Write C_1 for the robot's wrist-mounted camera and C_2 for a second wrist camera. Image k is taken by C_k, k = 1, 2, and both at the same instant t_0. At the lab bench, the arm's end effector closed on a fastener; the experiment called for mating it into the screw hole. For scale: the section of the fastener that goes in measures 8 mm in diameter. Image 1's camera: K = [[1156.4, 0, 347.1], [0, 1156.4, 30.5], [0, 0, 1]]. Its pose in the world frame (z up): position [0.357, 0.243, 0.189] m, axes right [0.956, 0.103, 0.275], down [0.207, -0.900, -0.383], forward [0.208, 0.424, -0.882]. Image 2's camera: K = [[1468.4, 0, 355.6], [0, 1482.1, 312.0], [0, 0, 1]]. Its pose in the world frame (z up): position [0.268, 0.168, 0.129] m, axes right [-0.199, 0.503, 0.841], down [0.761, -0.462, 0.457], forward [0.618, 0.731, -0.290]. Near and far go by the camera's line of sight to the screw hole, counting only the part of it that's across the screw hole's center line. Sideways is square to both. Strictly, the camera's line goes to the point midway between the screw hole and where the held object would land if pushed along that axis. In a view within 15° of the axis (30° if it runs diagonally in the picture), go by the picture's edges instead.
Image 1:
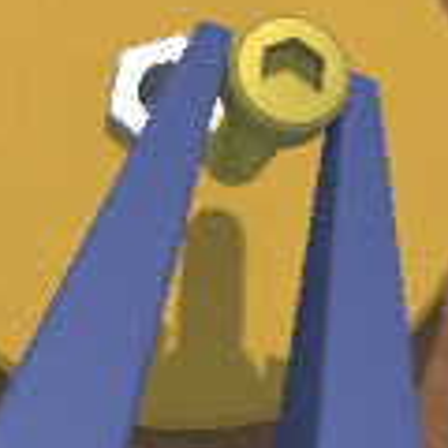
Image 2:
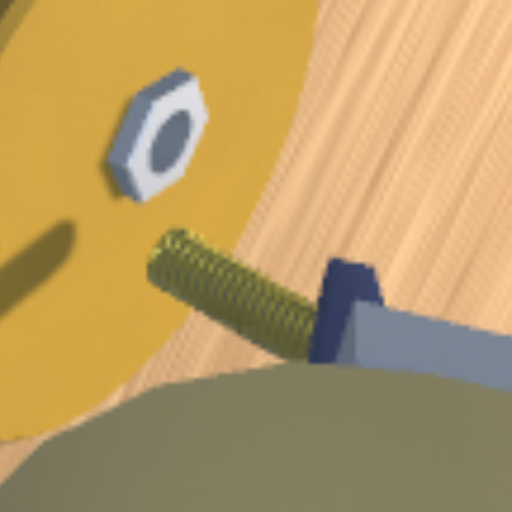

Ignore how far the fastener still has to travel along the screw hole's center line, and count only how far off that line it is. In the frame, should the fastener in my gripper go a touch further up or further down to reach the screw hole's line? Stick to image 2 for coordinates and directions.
up
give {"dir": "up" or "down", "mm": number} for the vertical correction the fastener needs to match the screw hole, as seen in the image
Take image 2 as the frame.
{"dir": "up", "mm": 12.1}
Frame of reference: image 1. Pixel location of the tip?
(232, 155)
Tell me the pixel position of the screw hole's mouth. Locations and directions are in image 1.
(171, 91)
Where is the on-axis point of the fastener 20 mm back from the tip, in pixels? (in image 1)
(269, 102)
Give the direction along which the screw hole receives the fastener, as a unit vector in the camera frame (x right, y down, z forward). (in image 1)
[-0.28, 0.38, 0.88]
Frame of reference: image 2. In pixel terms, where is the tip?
(165, 254)
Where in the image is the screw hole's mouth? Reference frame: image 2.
(170, 142)
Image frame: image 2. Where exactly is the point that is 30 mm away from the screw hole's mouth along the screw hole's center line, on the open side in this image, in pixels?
(378, 252)
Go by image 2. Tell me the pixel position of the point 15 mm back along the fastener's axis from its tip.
(268, 314)
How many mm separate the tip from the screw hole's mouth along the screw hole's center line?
7.3 mm
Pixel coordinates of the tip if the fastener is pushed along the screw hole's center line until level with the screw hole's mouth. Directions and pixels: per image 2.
(116, 227)
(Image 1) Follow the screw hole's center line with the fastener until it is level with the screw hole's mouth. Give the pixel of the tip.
(221, 172)
